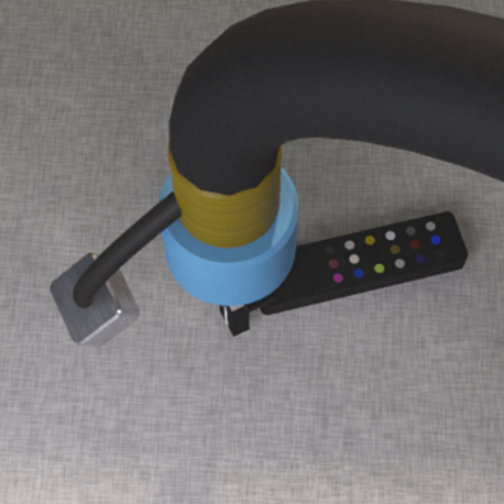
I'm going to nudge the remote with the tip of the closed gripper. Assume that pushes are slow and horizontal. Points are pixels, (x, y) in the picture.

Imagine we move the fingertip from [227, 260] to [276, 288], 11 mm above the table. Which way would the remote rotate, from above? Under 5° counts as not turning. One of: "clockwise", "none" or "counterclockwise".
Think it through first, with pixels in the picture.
In the picture, it goes mostly right.
The center of mass is at [358, 262].
The push's line passes below the center of mass.
Pushing right, below the center of mass, turns it counterclockwise.
Answer: counterclockwise
